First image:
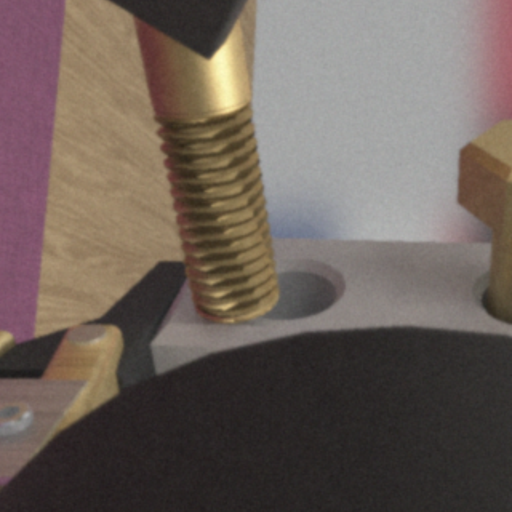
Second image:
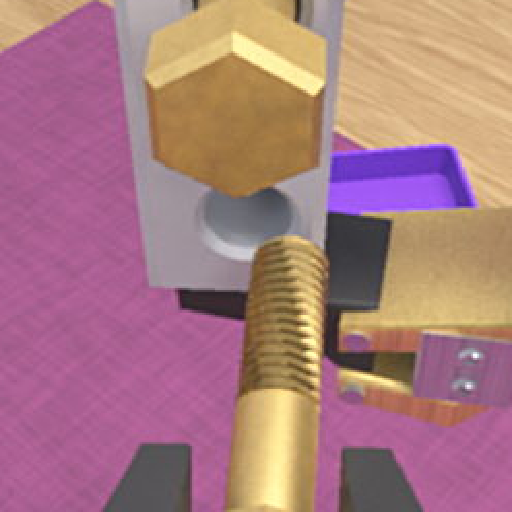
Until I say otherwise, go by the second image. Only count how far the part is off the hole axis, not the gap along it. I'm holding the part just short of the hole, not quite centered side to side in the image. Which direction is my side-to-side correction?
Leftward.
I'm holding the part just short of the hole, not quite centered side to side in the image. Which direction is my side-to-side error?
Rightward.
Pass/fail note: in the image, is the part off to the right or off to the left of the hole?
Off to the right
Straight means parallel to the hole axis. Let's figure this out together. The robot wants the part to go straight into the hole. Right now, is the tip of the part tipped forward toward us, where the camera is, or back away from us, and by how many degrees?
Forward toward us, 3 degrees.
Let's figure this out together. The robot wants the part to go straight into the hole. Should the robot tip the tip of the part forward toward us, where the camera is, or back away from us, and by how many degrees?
Back away from us, 3 degrees.
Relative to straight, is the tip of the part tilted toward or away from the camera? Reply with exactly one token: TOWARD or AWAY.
TOWARD
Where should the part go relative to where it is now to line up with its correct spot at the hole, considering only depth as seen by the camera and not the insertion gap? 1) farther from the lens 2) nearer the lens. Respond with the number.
2
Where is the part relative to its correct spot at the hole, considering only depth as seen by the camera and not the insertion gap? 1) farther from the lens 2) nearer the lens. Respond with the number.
1
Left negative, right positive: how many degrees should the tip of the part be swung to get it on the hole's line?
-2°
